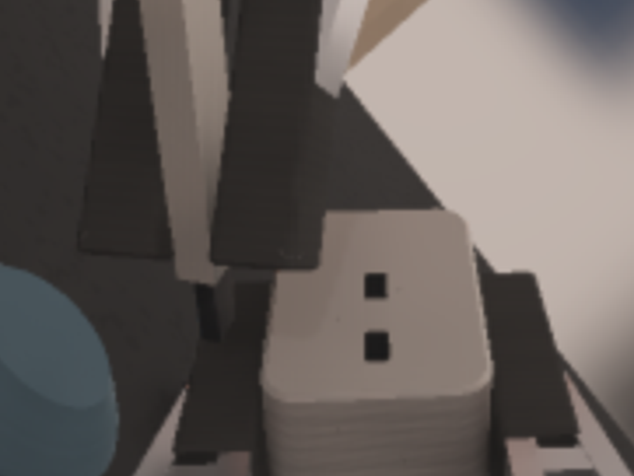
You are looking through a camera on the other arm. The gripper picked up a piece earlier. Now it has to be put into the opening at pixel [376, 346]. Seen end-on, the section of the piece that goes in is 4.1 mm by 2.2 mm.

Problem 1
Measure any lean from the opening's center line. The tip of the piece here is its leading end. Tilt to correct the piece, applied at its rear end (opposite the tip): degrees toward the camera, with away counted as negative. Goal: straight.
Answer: -3°

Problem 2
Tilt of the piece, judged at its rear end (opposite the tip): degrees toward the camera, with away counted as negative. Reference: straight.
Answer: 3°

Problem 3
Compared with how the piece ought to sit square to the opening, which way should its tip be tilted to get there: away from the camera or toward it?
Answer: Toward it

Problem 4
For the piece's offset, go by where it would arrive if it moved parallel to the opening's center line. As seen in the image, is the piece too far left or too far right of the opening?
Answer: Too far left

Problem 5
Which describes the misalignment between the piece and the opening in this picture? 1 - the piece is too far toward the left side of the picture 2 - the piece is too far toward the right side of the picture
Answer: 1

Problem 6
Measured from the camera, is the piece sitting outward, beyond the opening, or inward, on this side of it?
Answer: Outward

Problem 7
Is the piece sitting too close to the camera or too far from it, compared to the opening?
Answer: Too far

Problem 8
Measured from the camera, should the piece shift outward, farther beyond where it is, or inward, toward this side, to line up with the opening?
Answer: Inward
